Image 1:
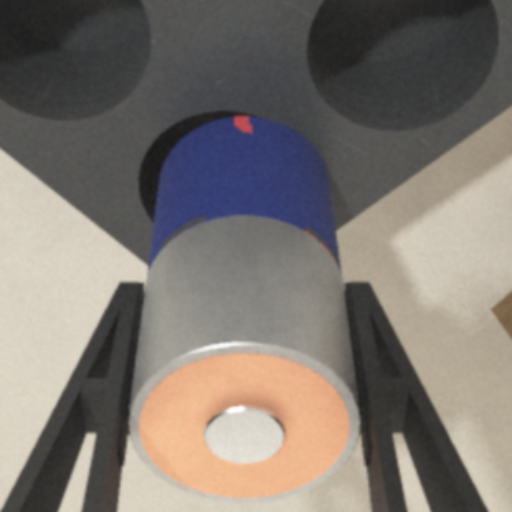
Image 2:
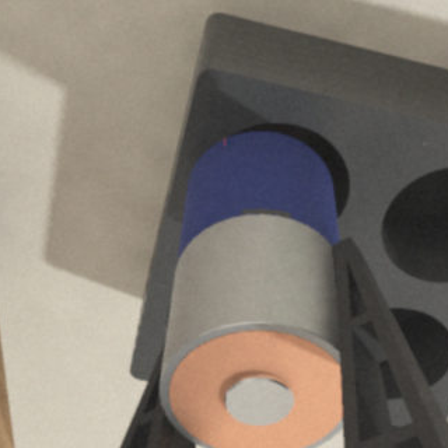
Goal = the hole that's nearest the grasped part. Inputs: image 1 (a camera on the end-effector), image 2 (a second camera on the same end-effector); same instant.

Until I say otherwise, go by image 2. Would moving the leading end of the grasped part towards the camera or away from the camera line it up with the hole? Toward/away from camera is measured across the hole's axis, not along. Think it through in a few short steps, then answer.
Image 2: leading end at (260, 194), hole at (275, 188)
Image 1: leading end at (244, 190), hole at (225, 187)
Let g be the gap along the axis, d the offset away from image 2's camera, and s the offset to the right in image 2
s ≈ -3.5 mm
In image 2 it looks 1.3 mm out along the axis: 0.54 g + 0.84 d + 0.01 s = 1.3
In image 1 it looks 0.5 mm out along the axis: 0.55 g - 0.72 d - 0.41 s = 0.5
Solving: g = 0.2 mm, d = 1.5 mm
=> Towards

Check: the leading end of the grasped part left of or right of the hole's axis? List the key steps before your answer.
Leading end at (260, 194), hole at (275, 188)
Gap along the axis ≈ 0.2 mm
Pushed straight in, it lands at (260, 194)
Its miss has a component of 15.5 px left
Scale that way ≈ 4.42 px/mm
Offset = 15.5 / 4.42 = 3.5 mm
=> Left

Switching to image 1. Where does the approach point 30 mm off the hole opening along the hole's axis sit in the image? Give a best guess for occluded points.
(222, 286)

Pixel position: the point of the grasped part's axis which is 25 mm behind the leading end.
(244, 271)

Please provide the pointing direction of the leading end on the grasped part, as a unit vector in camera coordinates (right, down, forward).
[0.00, -0.58, 0.81]

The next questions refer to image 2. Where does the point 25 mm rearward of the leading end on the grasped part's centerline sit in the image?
(259, 262)

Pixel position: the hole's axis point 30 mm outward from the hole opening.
(277, 272)

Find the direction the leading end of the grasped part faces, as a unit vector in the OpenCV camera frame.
[0.00, -0.58, 0.81]

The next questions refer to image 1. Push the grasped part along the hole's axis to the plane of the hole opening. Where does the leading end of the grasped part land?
(244, 189)
